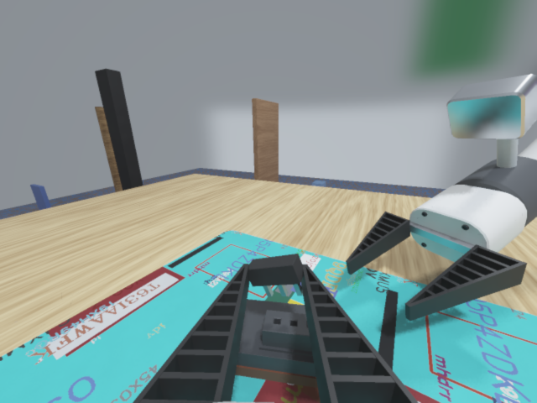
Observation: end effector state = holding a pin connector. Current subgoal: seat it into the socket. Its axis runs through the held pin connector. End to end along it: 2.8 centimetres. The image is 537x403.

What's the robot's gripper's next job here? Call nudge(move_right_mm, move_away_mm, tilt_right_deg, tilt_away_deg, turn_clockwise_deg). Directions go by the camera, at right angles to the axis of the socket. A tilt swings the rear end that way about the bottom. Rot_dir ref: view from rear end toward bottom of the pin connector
nudge(6.6, -4.0, 21, -2, -15)
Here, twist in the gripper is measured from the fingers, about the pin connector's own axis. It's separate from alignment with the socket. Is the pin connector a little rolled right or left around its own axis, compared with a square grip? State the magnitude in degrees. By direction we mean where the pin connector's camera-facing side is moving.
22.5° left
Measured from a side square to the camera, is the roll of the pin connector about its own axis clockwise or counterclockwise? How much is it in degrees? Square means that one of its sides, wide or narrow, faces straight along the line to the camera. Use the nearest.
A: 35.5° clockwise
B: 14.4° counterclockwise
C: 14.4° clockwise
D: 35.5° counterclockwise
A
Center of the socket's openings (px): [293, 322]
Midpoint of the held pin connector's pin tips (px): [285, 294]
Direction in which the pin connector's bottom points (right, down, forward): [0.37, 0.90, 0.23]
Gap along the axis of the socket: 20.8 mm
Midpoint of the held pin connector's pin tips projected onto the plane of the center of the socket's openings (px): [284, 317]
